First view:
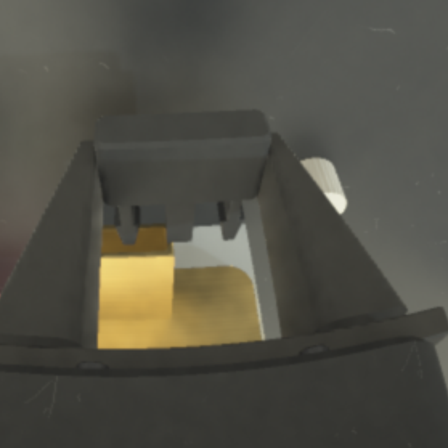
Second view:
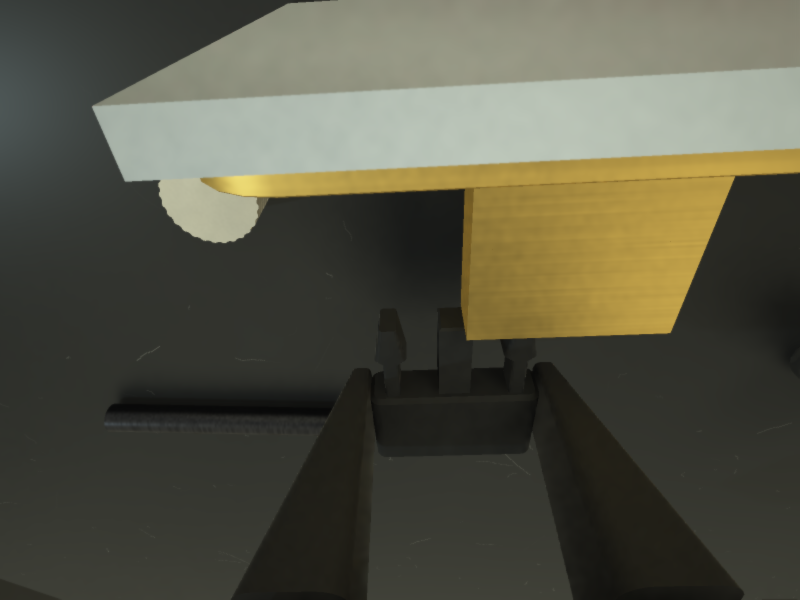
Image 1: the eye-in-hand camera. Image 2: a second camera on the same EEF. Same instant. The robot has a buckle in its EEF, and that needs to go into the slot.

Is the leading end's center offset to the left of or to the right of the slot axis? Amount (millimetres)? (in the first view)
21 mm right
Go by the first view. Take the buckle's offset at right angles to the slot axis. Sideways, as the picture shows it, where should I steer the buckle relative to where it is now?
Further left
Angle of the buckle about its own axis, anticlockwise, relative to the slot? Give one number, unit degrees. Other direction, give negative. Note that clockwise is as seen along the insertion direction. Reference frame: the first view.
0.0
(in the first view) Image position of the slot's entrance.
(104, 240)
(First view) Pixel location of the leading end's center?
(178, 232)
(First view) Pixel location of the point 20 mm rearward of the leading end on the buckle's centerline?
(180, 188)
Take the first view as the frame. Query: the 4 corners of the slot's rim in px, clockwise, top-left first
(44, 228), (166, 226), (167, 251), (40, 252)
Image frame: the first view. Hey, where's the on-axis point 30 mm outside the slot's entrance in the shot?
(92, 171)
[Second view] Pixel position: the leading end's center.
(454, 317)
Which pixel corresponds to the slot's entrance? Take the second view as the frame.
(559, 319)
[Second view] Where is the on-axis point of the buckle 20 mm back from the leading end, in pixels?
(453, 383)
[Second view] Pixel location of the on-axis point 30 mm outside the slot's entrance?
(539, 413)
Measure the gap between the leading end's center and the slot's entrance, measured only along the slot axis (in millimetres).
0
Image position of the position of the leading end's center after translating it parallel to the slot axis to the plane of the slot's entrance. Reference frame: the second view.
(454, 316)
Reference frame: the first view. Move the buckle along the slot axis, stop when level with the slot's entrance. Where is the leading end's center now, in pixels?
(178, 232)
